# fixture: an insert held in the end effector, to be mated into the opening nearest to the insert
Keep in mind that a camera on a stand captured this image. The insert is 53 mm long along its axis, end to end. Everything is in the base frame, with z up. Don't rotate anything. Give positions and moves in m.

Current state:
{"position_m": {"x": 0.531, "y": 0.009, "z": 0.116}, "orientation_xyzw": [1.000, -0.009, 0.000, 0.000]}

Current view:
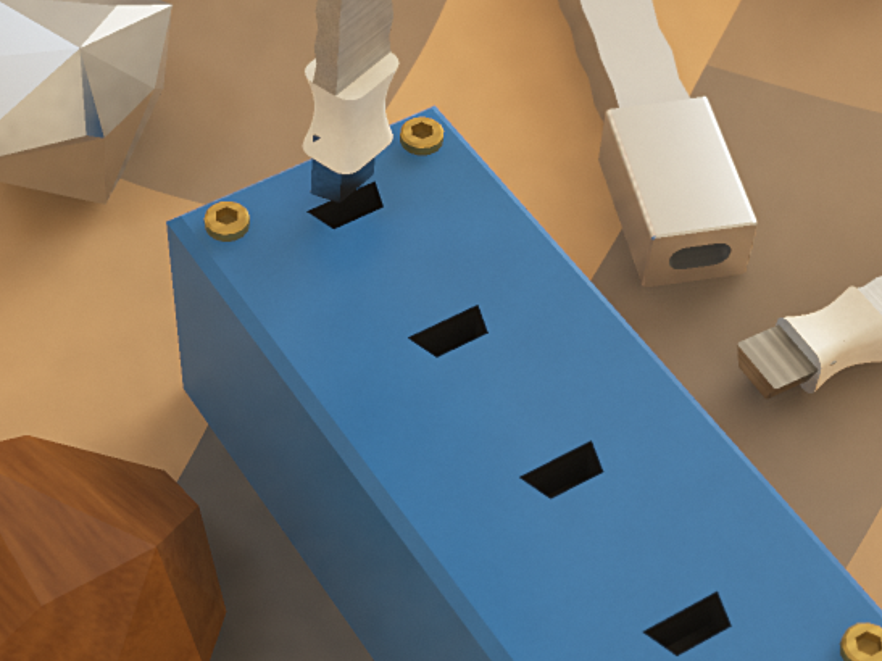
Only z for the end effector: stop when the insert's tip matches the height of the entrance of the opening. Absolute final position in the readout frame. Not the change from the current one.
{"x": 0.531, "y": 0.009, "z": 0.114}
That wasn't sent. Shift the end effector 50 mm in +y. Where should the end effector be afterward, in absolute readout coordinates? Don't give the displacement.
{"x": 0.531, "y": 0.059, "z": 0.116}
